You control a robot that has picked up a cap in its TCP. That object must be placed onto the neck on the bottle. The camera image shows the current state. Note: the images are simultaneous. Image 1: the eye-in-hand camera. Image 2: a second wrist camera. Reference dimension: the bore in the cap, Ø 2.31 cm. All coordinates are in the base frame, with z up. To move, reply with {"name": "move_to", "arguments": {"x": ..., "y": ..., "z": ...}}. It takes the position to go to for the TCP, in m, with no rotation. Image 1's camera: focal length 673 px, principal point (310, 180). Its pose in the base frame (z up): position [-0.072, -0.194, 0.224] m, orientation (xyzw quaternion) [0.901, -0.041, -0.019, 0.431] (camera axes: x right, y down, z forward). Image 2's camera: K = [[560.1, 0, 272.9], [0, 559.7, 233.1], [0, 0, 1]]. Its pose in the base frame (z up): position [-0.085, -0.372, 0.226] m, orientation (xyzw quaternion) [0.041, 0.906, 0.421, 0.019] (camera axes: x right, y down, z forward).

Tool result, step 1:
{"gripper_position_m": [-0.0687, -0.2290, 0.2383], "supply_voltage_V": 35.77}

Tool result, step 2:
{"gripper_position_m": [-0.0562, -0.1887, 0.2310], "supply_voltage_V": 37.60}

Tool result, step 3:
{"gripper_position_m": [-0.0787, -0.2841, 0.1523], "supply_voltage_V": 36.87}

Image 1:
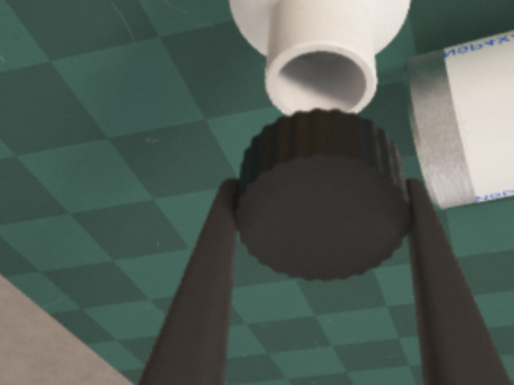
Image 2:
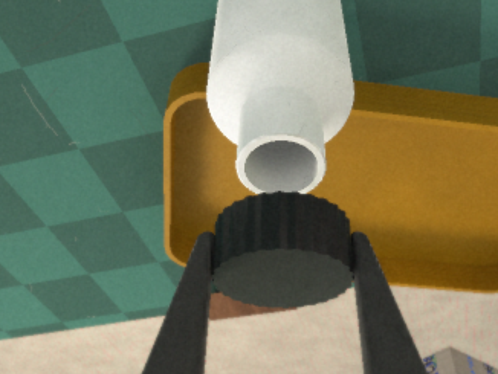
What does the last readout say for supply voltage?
36.87 V
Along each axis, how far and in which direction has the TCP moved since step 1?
[-0.0100, -0.0551, -0.0860]
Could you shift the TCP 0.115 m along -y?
{"name": "move_to", "arguments": {"x": -0.0787, "y": -0.3991, "z": 0.1523}}
